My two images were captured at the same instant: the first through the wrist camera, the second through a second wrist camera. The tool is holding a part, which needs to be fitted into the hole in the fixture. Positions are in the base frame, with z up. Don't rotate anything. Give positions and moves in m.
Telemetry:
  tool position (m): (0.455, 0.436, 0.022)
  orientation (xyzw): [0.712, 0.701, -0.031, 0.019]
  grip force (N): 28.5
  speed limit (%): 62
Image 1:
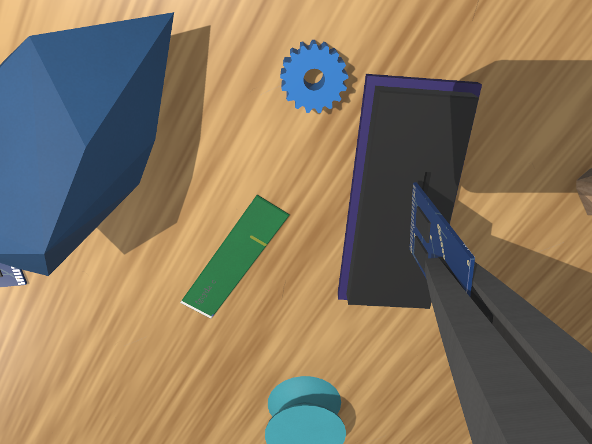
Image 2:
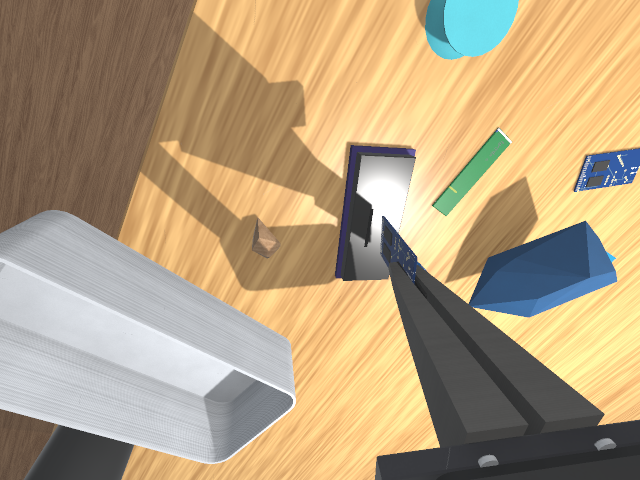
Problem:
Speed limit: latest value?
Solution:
62%

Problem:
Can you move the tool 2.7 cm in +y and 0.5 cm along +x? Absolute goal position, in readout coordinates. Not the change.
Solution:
(0.460, 0.463, 0.022)
